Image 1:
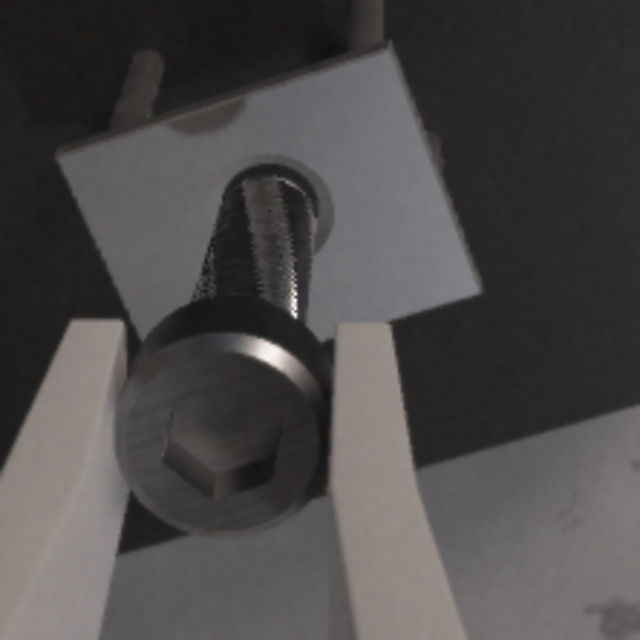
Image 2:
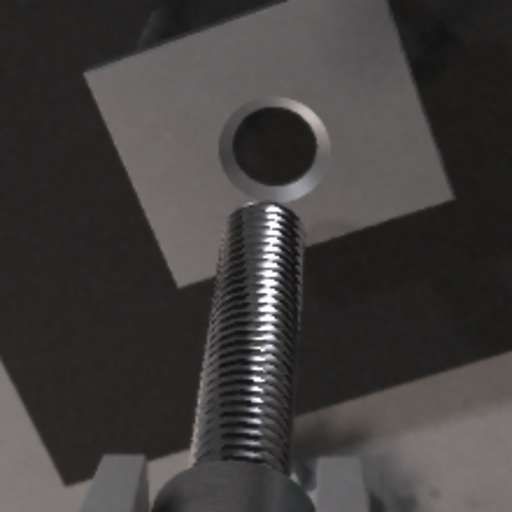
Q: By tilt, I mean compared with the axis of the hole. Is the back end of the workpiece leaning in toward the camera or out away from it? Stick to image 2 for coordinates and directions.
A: away
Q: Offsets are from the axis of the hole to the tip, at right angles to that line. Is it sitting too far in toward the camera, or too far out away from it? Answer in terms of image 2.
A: Too far out away from it
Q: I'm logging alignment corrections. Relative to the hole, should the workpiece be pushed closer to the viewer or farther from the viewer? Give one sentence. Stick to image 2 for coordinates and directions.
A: It should be pushed closer to the viewer.
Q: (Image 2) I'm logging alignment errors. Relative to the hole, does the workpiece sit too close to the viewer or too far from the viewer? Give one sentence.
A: It sits too far from the viewer.
